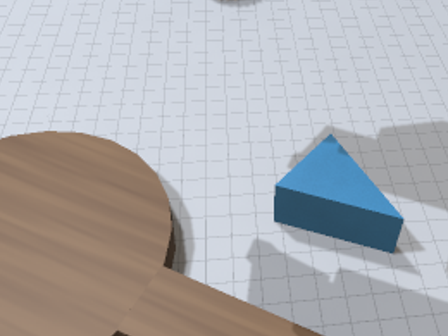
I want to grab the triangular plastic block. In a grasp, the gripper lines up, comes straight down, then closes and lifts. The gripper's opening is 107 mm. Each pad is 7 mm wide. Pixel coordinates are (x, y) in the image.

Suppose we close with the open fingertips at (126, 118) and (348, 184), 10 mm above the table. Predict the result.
A finger hits the triangular plastic block on the way in.
